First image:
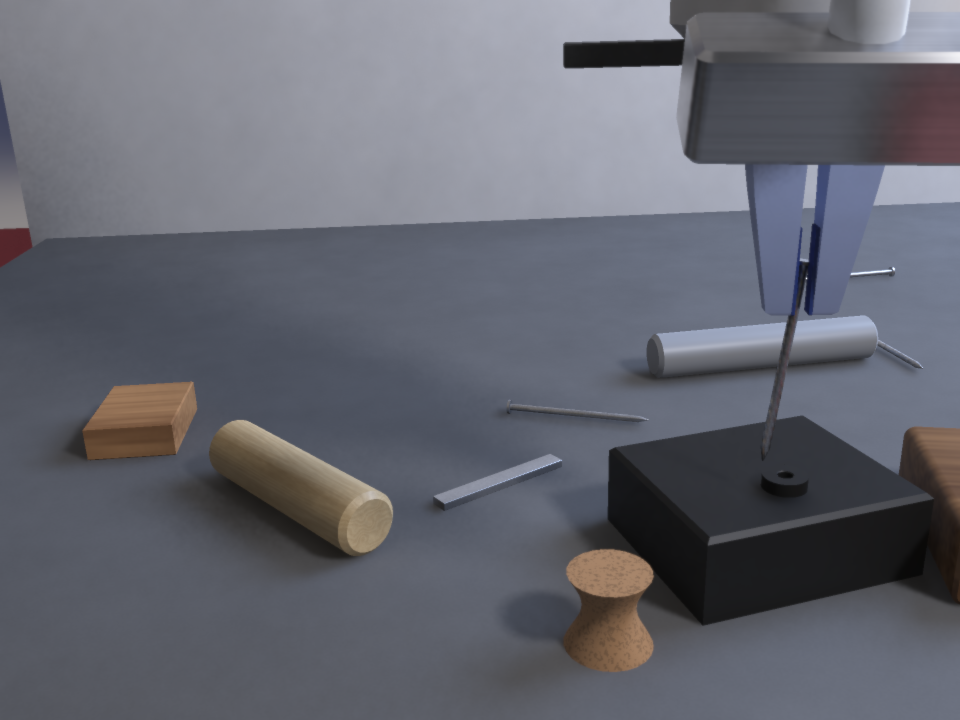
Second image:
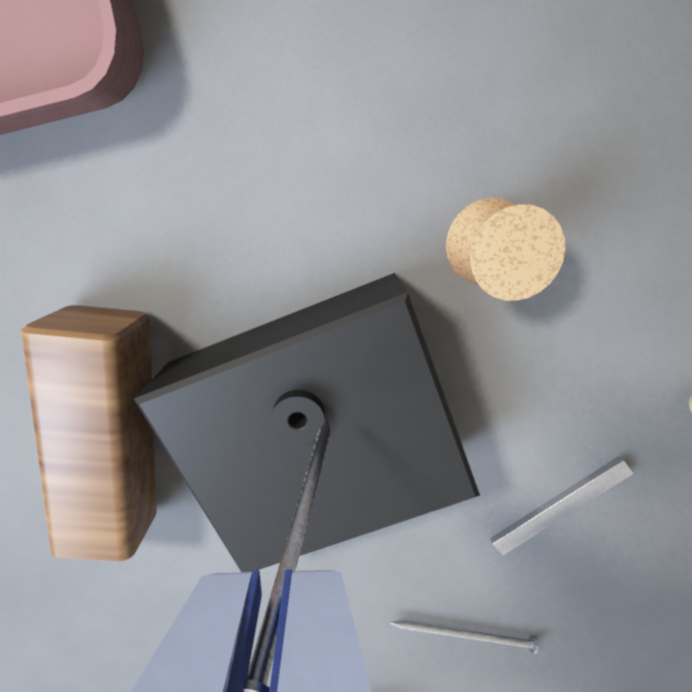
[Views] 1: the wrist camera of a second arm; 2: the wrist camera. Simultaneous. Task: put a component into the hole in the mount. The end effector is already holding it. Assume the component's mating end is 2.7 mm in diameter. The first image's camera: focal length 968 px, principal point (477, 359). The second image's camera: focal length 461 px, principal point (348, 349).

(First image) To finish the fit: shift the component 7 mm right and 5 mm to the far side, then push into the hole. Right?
No. Swing the component's rear end 6.5 degrees left and 7.4 degrees to the near side, pivoting on its leading end. Then make that move, and push it straight in.
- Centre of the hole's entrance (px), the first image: (785, 474)
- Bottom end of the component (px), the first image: (762, 460)
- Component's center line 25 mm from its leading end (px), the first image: (779, 379)
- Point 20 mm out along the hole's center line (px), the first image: (790, 412)
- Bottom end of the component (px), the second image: (327, 421)
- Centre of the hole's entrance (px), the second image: (297, 420)
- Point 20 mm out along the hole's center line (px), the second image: (290, 467)
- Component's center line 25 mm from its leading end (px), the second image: (306, 497)
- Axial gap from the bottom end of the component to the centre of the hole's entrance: 6 mm
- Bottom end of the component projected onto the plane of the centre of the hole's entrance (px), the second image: (328, 409)
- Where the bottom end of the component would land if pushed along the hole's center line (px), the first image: (761, 479)
